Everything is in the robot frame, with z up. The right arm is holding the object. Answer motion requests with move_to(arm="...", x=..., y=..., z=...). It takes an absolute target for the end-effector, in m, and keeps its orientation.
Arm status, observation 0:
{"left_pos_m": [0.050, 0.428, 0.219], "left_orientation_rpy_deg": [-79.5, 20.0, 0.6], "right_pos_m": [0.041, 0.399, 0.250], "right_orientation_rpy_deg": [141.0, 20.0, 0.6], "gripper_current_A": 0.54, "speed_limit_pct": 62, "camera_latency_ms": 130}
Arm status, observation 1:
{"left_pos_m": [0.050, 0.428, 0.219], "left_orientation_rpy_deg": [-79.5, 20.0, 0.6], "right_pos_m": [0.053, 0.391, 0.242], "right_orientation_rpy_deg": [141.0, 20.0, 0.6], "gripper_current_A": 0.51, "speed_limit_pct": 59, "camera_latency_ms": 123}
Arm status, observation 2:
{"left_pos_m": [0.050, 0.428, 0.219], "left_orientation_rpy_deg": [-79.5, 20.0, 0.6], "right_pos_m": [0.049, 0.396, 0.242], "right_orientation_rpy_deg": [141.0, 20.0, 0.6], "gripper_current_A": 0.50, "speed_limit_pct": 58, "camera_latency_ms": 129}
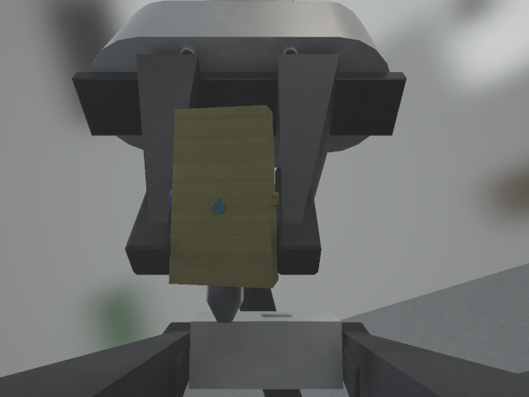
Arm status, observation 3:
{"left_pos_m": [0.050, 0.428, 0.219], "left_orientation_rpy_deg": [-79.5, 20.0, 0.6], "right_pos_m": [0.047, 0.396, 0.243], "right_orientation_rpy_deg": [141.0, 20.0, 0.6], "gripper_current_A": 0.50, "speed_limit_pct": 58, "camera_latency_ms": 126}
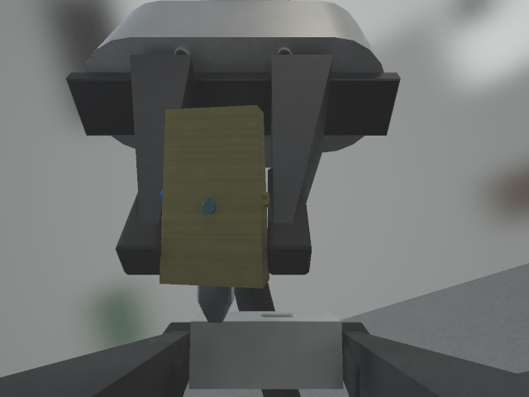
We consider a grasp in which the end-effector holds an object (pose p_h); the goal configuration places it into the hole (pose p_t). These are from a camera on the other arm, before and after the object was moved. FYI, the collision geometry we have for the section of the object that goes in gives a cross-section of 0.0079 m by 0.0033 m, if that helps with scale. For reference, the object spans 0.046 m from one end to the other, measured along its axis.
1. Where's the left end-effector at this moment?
[0.050, 0.428, 0.219]
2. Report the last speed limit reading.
58%
